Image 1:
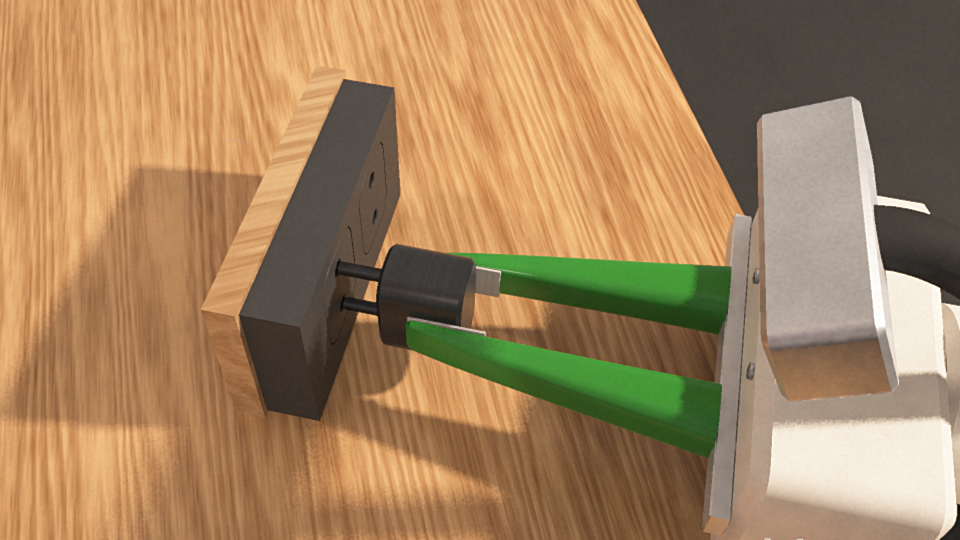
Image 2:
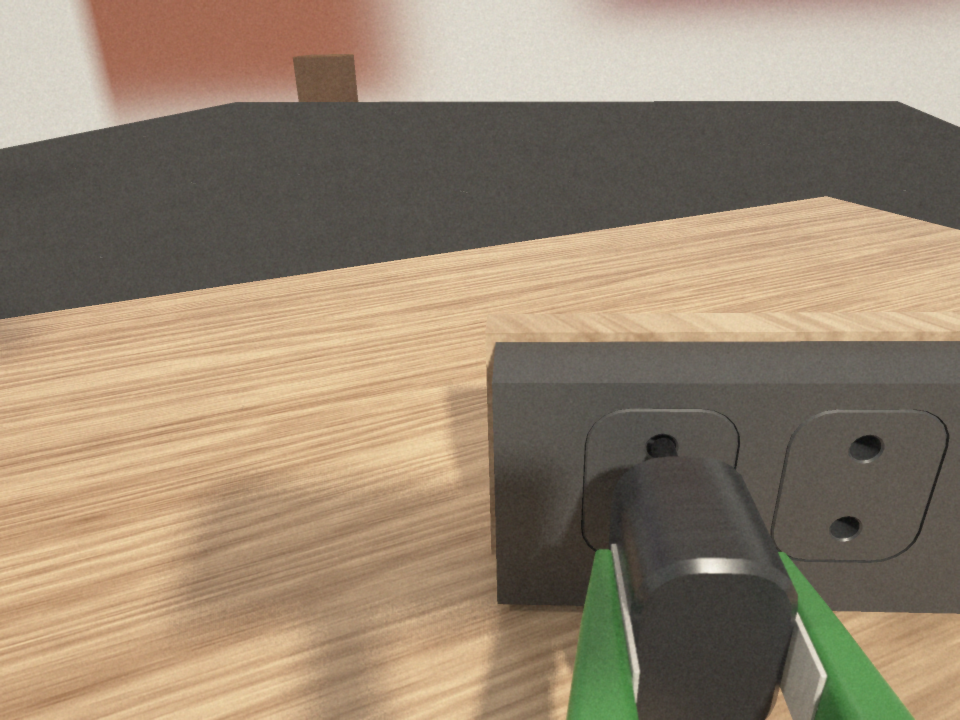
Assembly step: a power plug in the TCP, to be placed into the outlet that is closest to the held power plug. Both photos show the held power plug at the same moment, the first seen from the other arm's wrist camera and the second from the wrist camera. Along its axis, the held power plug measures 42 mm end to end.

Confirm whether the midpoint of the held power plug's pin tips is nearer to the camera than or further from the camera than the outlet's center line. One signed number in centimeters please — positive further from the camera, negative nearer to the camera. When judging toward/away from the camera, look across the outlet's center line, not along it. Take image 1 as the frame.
-0.04
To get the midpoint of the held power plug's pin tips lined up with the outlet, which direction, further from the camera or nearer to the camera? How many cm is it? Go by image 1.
0.04 cm further
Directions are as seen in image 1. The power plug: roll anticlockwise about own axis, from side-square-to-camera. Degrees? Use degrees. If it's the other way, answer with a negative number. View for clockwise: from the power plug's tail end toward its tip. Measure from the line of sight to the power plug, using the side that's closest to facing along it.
-34
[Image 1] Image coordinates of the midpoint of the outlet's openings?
x=340, y=286
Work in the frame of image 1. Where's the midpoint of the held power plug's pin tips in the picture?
x=341, y=285
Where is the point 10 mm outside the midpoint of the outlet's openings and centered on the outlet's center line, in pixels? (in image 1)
x=370, y=292
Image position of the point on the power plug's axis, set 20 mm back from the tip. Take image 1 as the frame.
x=401, y=297
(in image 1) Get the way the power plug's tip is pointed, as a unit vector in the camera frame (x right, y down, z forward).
[-0.98, -0.19, 0.12]
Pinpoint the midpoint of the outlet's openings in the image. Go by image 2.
x=657, y=488
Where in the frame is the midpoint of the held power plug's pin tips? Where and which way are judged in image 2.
x=658, y=486
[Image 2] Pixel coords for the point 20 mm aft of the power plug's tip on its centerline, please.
x=678, y=557
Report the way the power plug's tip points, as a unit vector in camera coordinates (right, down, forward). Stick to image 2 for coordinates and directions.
[0.06, -0.44, 0.90]
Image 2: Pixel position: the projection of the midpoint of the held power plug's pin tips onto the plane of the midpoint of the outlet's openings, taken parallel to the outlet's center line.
x=657, y=486
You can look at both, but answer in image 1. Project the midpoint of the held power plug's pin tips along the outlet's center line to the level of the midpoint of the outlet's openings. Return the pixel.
x=340, y=285
